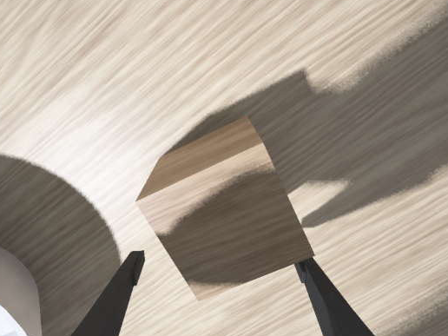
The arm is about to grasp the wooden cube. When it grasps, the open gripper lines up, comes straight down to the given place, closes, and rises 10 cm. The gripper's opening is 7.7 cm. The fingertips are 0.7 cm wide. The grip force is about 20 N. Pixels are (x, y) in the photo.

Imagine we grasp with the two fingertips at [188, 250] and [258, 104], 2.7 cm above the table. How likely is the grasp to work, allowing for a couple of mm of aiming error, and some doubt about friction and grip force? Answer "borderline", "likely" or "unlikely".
borderline
